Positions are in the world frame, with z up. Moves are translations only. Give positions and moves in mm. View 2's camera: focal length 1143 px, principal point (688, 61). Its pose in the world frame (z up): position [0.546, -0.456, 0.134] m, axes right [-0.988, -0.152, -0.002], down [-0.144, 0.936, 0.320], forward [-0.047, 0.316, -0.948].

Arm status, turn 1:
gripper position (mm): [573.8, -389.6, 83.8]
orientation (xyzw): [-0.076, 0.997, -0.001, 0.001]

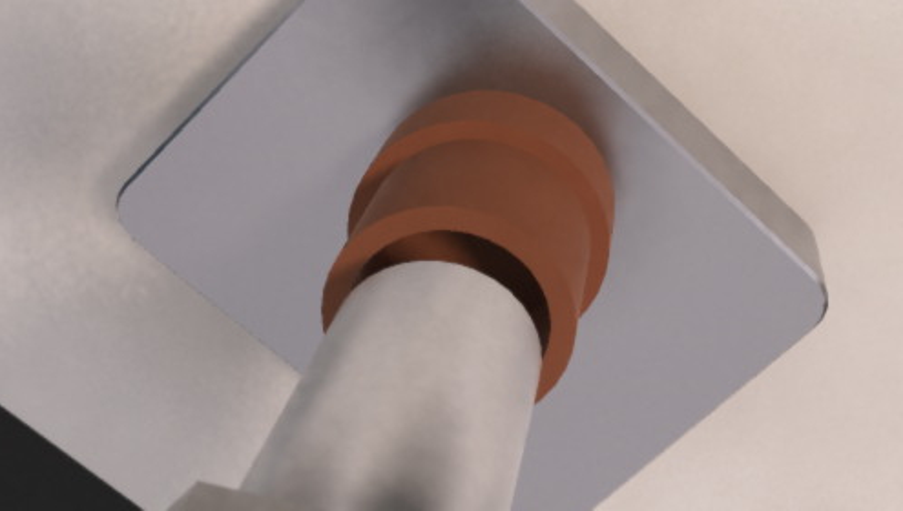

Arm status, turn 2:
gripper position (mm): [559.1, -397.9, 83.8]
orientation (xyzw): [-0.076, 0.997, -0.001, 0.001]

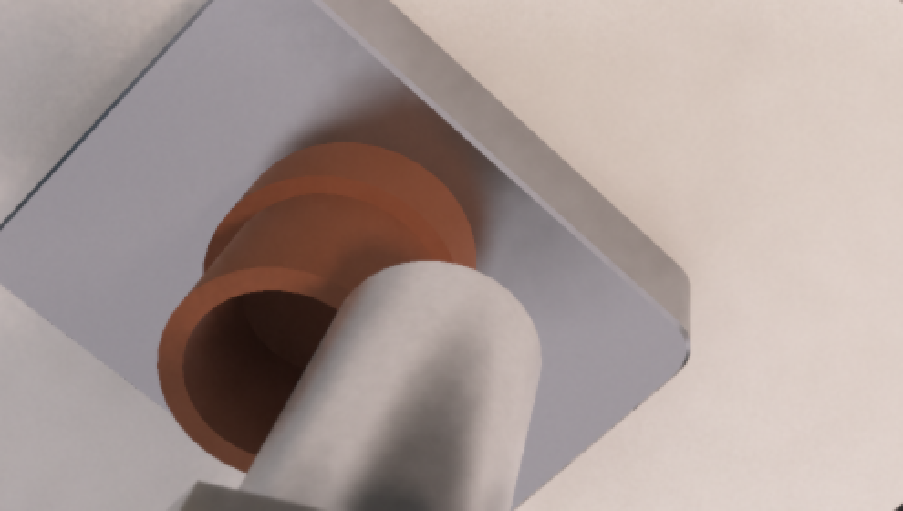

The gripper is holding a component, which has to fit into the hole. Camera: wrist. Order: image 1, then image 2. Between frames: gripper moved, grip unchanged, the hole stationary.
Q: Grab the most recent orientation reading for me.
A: [-0.076, 0.997, -0.001, 0.001]
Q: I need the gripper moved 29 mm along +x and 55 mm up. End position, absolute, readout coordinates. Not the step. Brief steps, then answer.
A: Now at [559.1, -397.9, 83.8]
Move by [29.0, 0.0, 55.0]
x: 559.1 + 29.0 = 588.1
y: -397.9 + 0.0 = -397.9
z: 83.8 + 55.0 = 138.8
So: [588.1, -397.9, 138.8]
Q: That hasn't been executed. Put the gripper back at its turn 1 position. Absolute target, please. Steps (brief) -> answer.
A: Now at [559.1, -397.9, 83.8]
Move by [14.7, 8.3, 0.0]
x: 559.1 + 14.7 = 573.8
y: -397.9 + 8.3 = -389.6
z: 83.8 + 0.0 = 83.8
So: [573.8, -389.6, 83.8]
